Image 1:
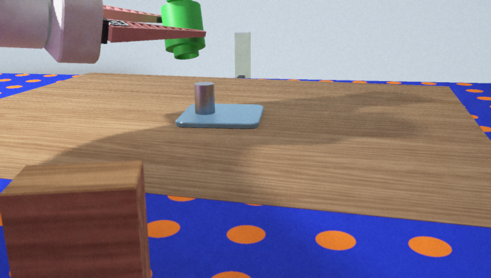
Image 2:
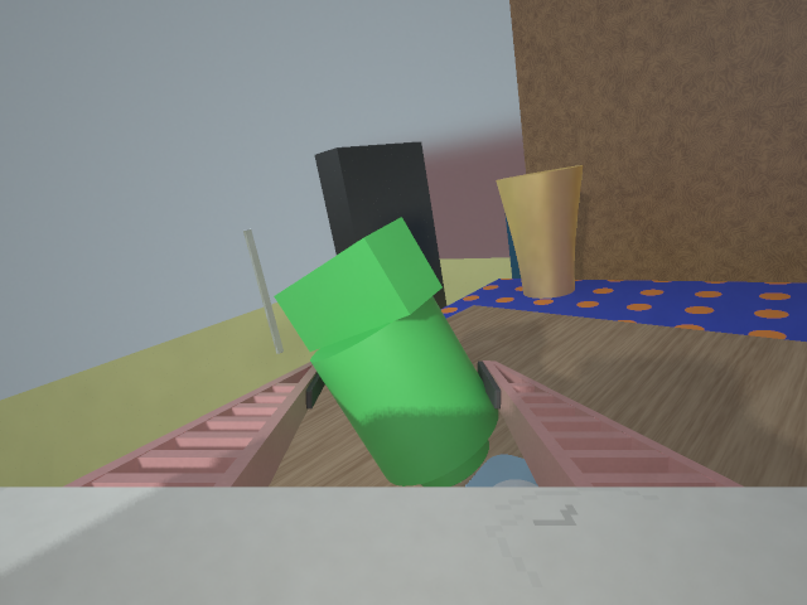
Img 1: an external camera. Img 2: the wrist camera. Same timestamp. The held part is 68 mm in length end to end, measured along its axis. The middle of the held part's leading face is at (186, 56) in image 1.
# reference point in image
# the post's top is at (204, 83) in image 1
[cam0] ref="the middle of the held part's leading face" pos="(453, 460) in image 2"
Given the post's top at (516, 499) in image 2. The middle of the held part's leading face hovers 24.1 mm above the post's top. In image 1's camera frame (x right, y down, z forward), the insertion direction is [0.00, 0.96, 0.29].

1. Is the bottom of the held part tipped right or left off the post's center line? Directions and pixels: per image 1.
Right
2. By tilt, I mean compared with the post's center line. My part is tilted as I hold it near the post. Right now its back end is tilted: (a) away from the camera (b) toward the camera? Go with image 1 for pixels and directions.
a
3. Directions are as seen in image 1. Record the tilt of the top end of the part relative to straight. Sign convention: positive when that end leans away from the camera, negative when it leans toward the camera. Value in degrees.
21°
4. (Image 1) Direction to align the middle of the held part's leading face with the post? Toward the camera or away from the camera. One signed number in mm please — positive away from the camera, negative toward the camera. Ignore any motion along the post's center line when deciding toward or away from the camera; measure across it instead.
-12
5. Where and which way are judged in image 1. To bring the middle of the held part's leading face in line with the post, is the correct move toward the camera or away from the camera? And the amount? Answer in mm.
Toward, 12 mm
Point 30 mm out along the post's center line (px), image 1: (203, 51)
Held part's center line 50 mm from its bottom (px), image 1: (180, 5)
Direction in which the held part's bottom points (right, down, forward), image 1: [0.13, 0.99, -0.06]
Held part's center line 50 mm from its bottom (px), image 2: (366, 317)
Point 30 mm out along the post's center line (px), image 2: (505, 418)
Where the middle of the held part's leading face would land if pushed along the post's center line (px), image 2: (465, 526)
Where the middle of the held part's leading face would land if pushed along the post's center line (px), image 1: (187, 81)
